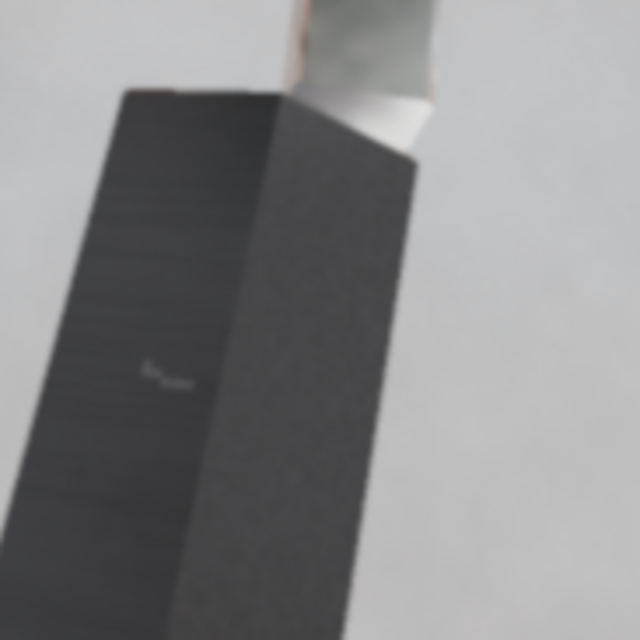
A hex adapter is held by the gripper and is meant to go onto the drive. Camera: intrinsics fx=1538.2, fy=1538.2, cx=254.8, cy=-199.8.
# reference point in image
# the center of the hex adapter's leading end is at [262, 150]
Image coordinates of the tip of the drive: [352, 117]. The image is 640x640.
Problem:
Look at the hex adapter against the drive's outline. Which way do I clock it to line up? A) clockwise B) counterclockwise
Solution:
A
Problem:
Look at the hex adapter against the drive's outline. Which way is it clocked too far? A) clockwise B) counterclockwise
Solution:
B
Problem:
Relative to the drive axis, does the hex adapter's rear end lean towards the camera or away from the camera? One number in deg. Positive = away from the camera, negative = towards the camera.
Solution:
0
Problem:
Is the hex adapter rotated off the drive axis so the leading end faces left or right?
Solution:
Right
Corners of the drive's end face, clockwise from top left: [294, 80], [434, 103], [405, 151], [275, 130]
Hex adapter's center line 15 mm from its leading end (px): [185, 501]
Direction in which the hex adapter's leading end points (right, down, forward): [0.21, -0.82, 0.54]
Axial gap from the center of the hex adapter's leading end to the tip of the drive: 2.2 mm
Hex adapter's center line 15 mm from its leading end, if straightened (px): [216, 507]
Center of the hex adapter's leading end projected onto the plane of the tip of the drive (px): [267, 103]
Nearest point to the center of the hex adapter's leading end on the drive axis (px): [348, 163]
